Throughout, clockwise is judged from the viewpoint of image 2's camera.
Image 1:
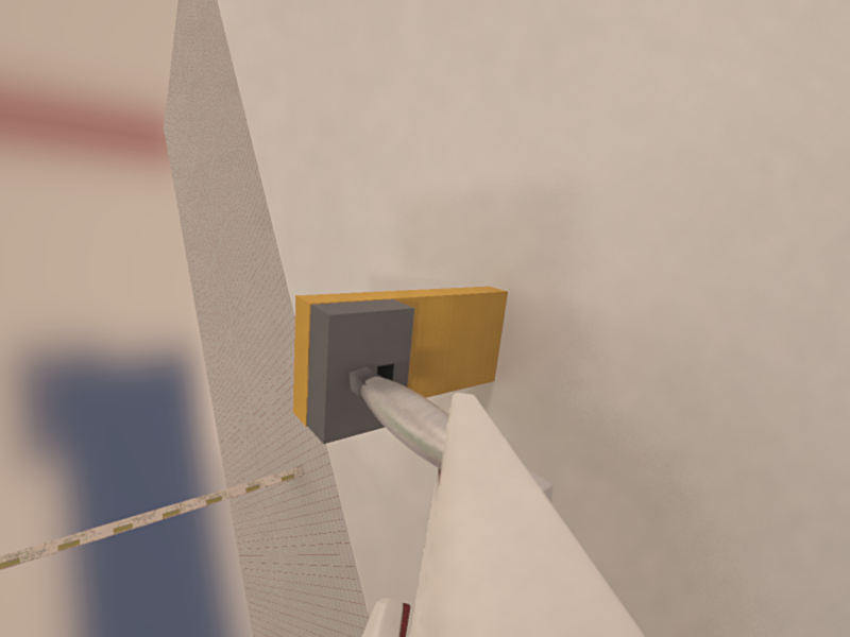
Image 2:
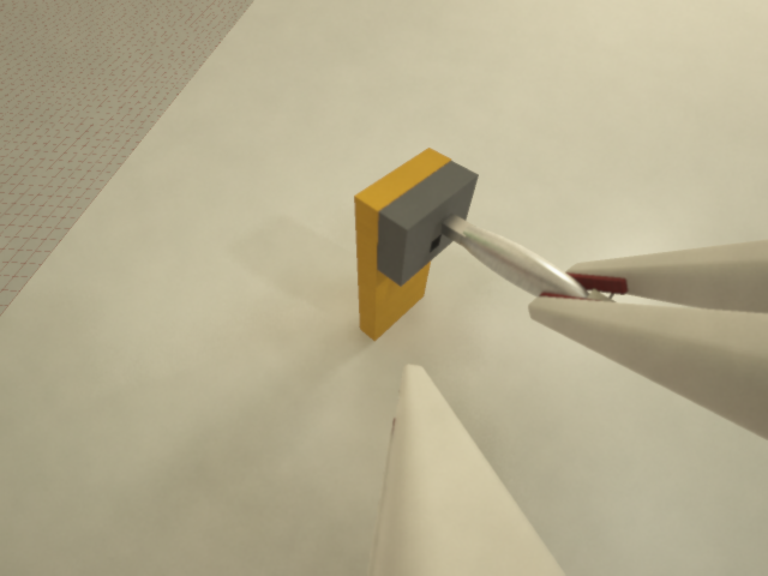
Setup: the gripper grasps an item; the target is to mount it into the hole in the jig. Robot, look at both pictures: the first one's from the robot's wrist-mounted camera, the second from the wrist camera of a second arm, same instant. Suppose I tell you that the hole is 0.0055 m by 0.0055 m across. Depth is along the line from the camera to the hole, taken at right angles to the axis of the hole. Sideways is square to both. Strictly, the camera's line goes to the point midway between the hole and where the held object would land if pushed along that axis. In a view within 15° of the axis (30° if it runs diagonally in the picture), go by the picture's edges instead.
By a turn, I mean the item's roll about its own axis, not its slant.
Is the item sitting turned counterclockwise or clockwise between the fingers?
Counterclockwise

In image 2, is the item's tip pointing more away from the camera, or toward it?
Away

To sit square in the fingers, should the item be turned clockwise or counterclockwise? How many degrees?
Clockwise, 9°

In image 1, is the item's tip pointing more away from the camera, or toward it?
Away
